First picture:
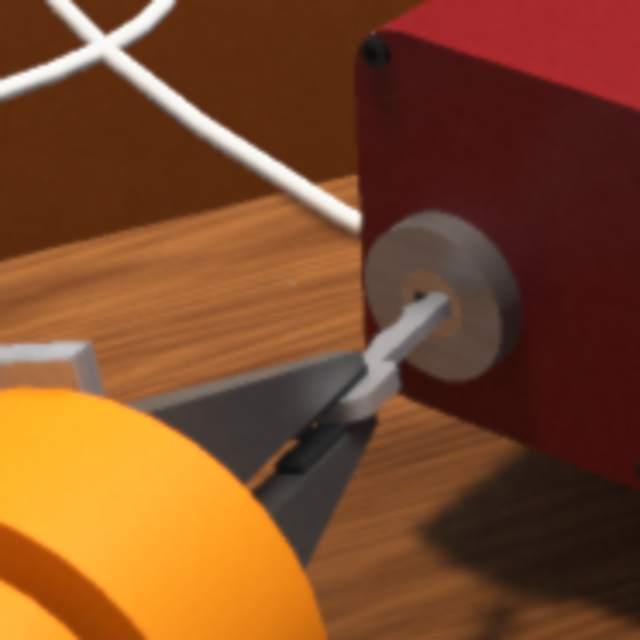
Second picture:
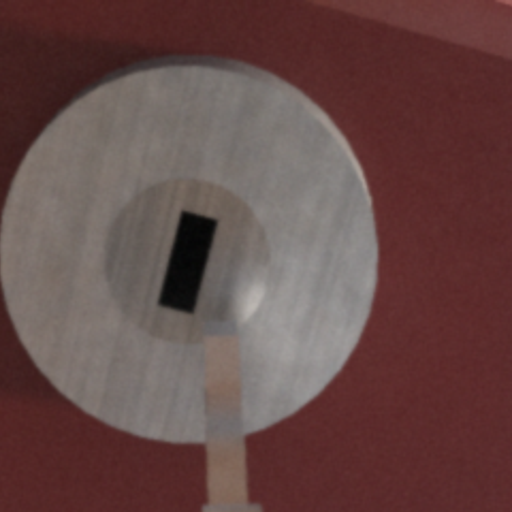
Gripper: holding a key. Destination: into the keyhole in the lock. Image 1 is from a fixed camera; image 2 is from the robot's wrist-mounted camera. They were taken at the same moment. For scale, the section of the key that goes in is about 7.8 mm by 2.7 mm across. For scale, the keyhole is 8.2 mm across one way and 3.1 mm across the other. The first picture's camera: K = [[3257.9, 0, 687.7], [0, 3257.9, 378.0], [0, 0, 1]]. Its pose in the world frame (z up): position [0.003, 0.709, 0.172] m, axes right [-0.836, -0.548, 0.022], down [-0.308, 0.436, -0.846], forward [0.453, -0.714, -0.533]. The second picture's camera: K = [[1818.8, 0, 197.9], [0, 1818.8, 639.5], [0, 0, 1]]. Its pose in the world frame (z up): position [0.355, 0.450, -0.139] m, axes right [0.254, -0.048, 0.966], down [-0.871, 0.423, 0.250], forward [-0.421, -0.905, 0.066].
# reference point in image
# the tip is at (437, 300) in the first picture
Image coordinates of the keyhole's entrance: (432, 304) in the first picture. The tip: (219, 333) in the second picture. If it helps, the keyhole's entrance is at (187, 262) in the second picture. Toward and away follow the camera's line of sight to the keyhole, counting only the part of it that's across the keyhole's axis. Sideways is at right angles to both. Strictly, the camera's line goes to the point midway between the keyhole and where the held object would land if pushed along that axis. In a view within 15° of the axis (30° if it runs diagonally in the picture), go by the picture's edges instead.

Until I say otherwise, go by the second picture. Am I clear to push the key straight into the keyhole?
No. Swing the key's rear end 3 deg left and 15 deg up in the image, pivoting on its tip. Turn it 15 deg clockwise, as seen from its rear end. Move the key 3 mm left and 5 mm up in the image. Then guide it straight in.
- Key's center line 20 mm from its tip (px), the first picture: (392, 341)
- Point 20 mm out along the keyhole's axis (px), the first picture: (364, 350)
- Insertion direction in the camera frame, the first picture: [0.55, -0.44, 0.71]
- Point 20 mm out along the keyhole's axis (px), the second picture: (172, 327)
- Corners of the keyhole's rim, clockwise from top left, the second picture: (181, 209), (218, 219), (193, 314), (156, 304)
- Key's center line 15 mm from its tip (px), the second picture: (224, 434)
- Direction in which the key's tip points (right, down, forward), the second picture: [-0.01, -0.64, 0.77]
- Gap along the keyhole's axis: 4 mm
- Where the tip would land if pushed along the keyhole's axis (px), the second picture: (221, 321)
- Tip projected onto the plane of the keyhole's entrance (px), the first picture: (449, 291)
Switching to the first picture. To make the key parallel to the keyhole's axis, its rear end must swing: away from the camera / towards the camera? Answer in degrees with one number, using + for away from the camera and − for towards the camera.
15
